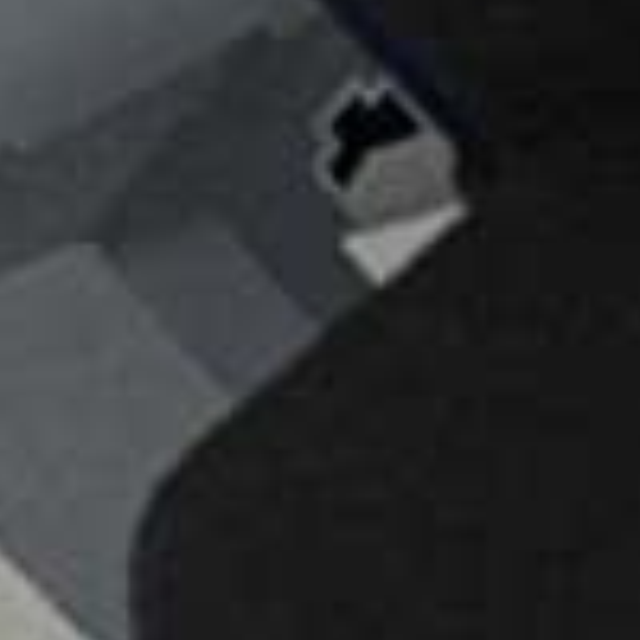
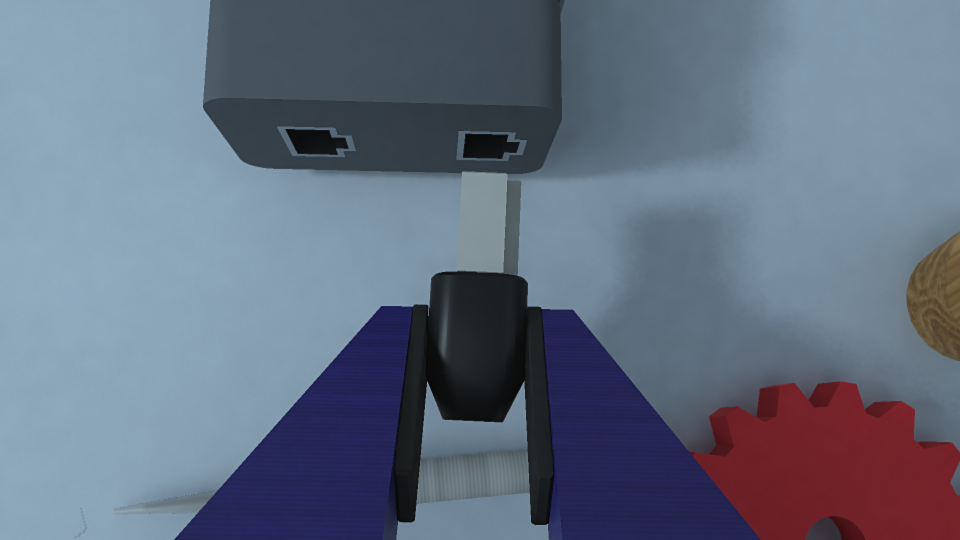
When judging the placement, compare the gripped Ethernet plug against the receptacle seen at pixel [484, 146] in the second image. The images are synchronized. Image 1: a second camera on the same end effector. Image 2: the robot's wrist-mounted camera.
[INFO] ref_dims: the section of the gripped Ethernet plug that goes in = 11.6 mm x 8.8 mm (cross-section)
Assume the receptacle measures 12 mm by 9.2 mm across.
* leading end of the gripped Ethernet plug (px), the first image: [395, 221]
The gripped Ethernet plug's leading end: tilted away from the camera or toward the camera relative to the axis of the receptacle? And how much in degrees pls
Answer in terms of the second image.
0 deg
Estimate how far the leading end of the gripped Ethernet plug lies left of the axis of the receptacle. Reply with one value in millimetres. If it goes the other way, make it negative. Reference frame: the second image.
0
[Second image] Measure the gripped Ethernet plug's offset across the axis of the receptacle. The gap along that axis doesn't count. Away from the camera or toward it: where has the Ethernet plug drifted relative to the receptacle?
Toward it
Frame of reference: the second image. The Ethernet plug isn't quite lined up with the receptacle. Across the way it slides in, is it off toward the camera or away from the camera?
toward
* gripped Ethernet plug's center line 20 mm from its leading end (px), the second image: [478, 313]
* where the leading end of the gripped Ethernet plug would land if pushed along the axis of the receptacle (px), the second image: [484, 120]
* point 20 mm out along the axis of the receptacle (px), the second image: [484, 262]
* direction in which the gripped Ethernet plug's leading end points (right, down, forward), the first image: [-0.50, 0.31, 0.81]
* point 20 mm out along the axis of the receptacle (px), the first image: [531, 90]
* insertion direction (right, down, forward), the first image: [-0.48, 0.35, 0.81]
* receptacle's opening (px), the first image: [380, 155]
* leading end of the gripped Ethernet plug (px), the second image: [484, 183]
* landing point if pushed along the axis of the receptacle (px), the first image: [321, 248]
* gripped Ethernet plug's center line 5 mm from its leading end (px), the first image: [436, 208]
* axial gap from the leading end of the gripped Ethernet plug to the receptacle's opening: 10 mm
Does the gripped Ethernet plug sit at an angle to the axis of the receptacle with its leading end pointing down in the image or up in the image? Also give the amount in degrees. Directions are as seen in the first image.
up, 2 deg
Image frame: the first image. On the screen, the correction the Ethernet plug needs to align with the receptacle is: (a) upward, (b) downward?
(a) upward
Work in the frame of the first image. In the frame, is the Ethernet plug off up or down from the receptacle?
down
